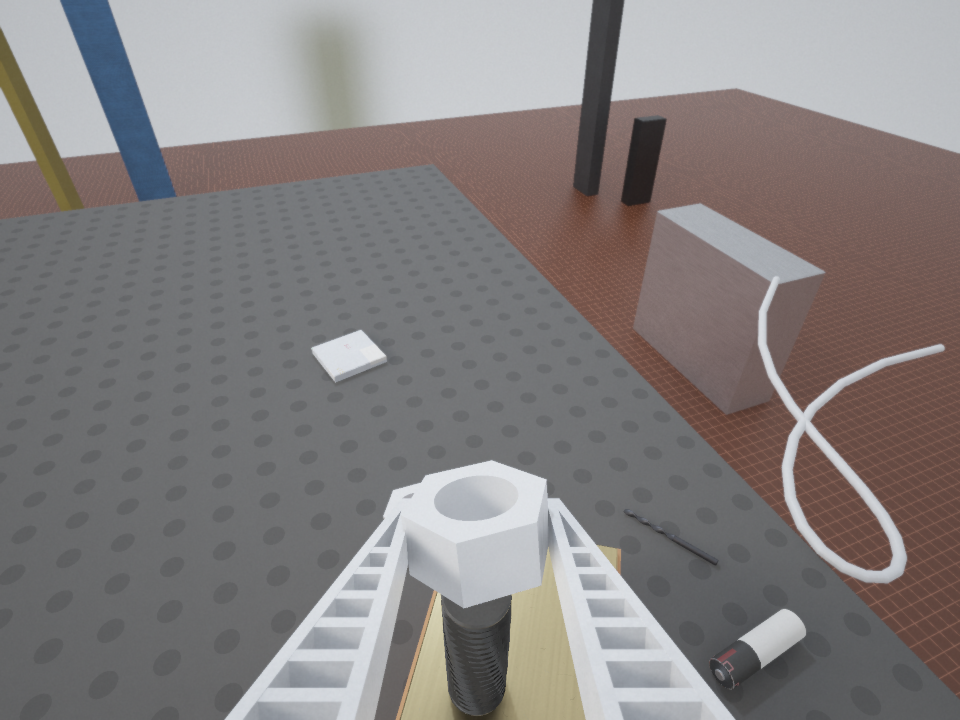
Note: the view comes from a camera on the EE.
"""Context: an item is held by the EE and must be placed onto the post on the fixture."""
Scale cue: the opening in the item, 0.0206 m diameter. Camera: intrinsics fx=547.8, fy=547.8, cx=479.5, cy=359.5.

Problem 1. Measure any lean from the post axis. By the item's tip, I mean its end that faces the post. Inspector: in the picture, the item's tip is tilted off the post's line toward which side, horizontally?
Right
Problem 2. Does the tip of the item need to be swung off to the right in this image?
No.
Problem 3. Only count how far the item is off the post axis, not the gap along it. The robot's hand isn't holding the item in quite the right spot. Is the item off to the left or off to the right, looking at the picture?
It's off to the right.
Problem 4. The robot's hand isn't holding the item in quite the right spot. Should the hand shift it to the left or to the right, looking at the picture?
It should shift it to the left.
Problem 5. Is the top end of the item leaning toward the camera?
No
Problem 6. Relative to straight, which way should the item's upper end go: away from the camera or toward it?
Its upper end should go toward the camera.
